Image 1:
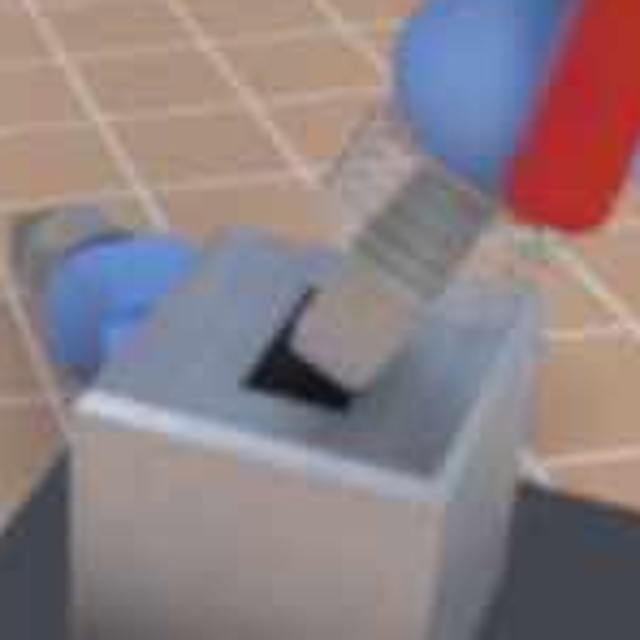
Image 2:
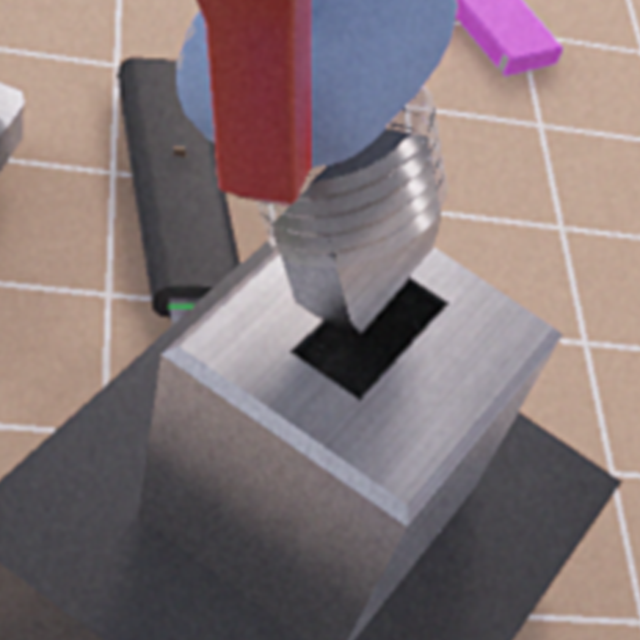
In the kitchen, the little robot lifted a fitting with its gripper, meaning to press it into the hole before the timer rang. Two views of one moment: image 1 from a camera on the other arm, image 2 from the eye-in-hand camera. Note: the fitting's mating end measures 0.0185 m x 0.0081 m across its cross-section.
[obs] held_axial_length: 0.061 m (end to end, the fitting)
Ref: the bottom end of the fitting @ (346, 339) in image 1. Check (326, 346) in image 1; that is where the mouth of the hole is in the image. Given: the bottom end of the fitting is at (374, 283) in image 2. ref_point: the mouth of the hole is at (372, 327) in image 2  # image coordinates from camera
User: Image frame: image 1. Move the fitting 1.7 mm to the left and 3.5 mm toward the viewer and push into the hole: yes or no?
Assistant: No. That move goes the wrong way. Tilt the fitting's tail end 26° to the left, pivoting on its bottom. Shift the fitting 1.7 mm to the left and 3.5 mm away from the viewer. Then push it straight in.

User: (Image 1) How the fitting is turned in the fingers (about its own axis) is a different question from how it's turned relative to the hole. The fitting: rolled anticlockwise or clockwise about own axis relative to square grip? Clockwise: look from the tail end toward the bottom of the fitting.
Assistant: Clockwise
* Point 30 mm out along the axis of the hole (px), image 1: (354, 51)
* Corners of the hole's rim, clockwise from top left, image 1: (312, 287), (404, 308), (342, 410), (244, 386)
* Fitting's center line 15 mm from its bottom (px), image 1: (438, 214)
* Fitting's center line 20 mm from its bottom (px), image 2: (338, 132)
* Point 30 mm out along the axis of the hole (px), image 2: (449, 119)
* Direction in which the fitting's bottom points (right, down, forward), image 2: [0.23, 0.57, 0.79]
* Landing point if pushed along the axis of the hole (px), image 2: (368, 301)
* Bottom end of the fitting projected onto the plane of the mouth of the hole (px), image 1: (343, 368)
